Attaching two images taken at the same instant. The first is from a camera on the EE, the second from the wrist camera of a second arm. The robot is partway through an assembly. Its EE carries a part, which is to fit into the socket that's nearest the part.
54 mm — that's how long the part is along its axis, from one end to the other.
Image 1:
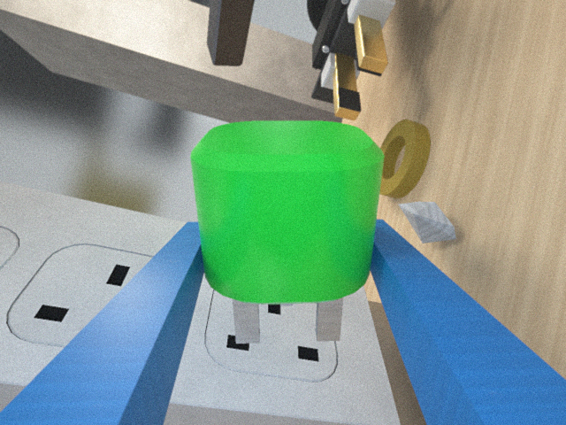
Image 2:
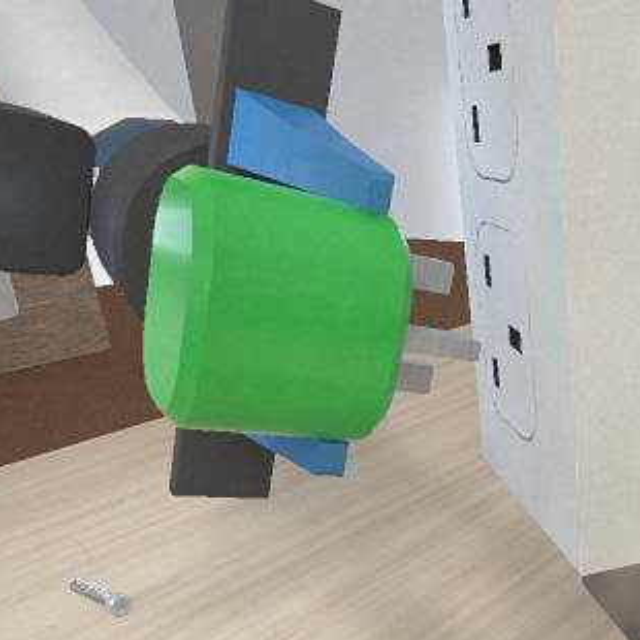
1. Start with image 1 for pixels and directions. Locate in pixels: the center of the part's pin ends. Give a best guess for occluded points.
(286, 314)

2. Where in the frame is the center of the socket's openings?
(274, 322)

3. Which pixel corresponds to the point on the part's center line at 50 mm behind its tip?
(287, 152)

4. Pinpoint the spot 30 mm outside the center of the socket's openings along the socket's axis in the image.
(304, 256)

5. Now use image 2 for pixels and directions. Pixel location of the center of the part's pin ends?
(457, 339)

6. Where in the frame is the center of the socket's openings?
(504, 331)

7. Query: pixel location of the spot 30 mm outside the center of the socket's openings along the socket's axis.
(355, 348)

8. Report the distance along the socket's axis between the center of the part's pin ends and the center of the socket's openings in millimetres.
9 mm

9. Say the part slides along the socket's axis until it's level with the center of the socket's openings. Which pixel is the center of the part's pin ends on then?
(499, 334)

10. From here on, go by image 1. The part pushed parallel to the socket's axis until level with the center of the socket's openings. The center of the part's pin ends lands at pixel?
(278, 332)

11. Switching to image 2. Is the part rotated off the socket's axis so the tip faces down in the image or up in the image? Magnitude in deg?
Down, 14°

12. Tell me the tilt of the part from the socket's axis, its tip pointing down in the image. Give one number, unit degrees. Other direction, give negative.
14

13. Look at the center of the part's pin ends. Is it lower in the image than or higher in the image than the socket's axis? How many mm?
Lower, 1 mm

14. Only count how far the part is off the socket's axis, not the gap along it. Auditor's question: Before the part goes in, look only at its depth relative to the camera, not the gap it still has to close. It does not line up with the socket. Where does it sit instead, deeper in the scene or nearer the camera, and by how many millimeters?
Deeper in the scene, 4 mm

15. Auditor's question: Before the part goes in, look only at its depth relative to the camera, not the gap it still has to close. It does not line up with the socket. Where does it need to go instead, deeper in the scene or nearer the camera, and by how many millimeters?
Nearer the camera, 4 mm

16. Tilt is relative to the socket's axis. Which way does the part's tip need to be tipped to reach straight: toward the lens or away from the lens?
Toward the lens, by 15°.

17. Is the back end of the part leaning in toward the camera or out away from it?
toward

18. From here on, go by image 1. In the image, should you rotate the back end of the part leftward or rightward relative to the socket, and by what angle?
Rightward, 20°
